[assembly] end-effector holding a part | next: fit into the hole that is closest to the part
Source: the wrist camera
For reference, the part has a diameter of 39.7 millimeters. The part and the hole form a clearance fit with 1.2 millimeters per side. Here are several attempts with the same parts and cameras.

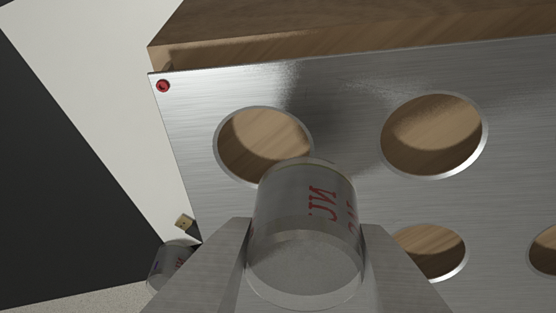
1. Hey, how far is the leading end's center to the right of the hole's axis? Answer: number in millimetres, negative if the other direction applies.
20
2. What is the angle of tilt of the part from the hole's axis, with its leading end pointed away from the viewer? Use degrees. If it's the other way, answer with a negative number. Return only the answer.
1

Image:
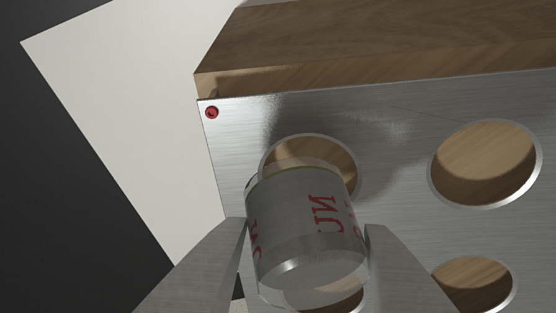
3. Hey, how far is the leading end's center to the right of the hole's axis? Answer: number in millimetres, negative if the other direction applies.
-7
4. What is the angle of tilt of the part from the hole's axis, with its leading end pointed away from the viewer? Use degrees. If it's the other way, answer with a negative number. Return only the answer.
-16

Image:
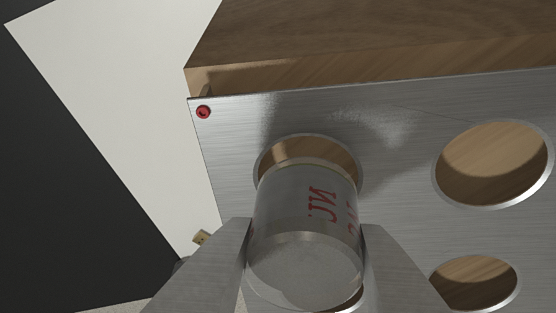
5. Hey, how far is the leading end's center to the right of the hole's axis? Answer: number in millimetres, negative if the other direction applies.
0
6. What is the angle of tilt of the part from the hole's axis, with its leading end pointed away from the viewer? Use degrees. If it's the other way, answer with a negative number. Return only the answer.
0

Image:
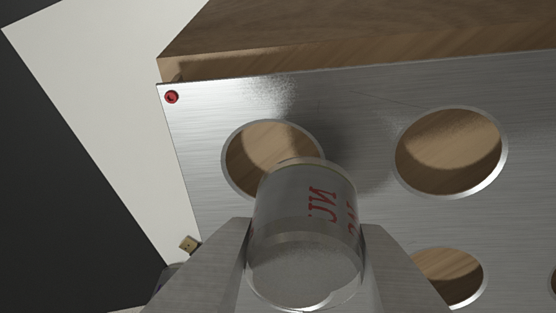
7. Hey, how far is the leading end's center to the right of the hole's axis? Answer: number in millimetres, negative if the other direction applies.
16
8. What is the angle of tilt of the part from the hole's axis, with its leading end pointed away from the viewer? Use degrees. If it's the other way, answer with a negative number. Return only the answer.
-3

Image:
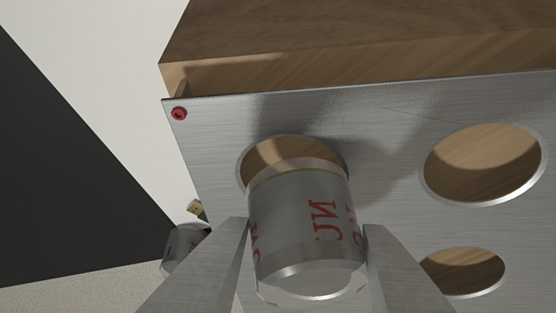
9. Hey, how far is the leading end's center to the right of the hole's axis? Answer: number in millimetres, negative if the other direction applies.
2
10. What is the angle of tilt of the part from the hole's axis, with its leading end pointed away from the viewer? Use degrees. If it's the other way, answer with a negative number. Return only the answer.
-10

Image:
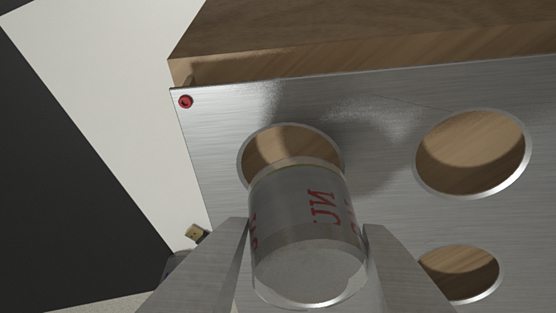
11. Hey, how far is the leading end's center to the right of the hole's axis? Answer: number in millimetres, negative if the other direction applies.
3
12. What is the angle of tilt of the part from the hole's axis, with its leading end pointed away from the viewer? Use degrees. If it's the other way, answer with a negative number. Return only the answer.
-4

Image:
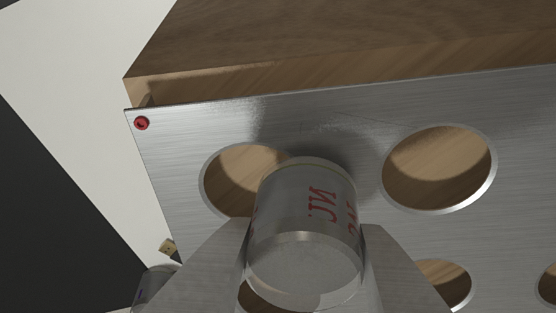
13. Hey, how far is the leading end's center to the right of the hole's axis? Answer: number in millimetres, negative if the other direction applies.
21
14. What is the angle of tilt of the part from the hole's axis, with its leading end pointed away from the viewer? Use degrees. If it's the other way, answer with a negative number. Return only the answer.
0
